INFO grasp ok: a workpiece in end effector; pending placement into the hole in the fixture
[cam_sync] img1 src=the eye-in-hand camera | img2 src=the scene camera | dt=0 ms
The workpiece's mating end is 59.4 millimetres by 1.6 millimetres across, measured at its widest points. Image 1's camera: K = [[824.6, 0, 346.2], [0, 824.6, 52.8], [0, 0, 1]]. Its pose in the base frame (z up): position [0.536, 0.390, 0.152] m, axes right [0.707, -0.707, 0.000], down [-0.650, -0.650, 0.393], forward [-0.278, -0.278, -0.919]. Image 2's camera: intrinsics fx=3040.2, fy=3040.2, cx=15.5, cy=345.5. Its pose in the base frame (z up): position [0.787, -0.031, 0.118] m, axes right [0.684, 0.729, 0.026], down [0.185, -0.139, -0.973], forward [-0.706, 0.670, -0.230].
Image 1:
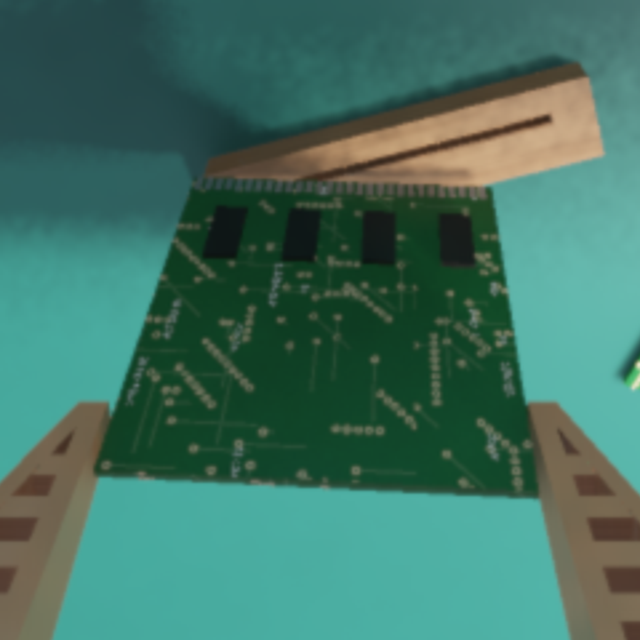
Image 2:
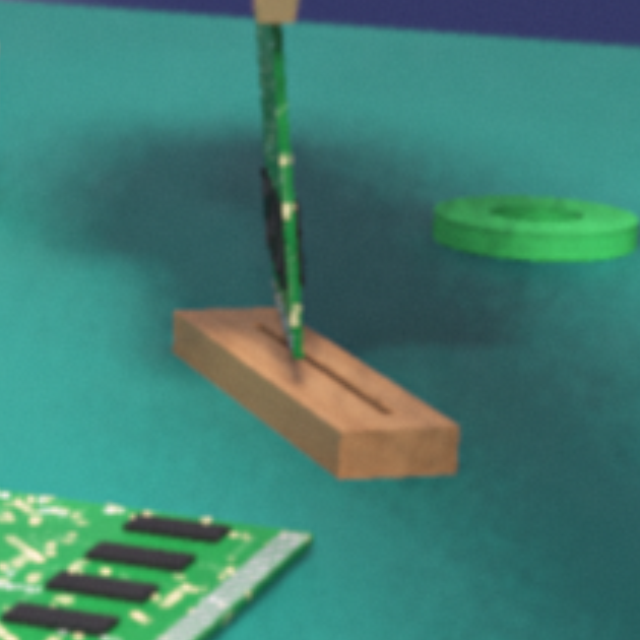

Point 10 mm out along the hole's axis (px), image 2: (323, 303)
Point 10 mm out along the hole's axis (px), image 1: (408, 183)
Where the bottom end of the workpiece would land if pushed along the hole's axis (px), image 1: (342, 175)
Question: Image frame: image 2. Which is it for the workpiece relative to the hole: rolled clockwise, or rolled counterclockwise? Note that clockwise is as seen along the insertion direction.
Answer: Clockwise
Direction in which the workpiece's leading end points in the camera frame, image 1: [0.06, -0.49, 0.87]
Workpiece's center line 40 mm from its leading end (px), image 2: (271, 76)
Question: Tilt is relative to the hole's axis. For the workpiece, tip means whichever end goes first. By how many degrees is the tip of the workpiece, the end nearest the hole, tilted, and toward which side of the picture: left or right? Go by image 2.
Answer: 6.5° to the right
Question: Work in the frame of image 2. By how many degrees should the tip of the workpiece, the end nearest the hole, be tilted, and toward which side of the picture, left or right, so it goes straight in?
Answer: 6.5° to the left
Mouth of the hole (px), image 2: (320, 365)
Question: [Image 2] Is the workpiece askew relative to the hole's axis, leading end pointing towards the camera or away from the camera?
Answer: Towards
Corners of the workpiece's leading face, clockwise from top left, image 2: (274, 297), (283, 297), (304, 358), (293, 358)
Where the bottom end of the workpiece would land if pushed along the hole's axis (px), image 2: (287, 346)
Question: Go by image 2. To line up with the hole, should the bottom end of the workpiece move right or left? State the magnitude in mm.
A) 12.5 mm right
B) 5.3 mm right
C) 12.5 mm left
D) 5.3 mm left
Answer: B
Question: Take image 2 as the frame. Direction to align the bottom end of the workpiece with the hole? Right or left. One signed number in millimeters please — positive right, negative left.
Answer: 5.3
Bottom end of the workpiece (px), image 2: (288, 326)
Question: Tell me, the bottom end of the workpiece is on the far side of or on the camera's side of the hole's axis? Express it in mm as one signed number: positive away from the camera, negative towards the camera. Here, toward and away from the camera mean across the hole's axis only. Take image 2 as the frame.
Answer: 12.3
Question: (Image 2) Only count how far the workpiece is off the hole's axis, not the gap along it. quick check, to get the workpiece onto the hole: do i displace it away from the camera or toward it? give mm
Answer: toward the camera, 12.3 mm
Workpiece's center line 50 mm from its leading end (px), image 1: (321, 397)
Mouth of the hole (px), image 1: (404, 156)
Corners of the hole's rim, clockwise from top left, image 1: (265, 187), (546, 115), (548, 124), (268, 195)
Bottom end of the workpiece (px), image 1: (341, 184)
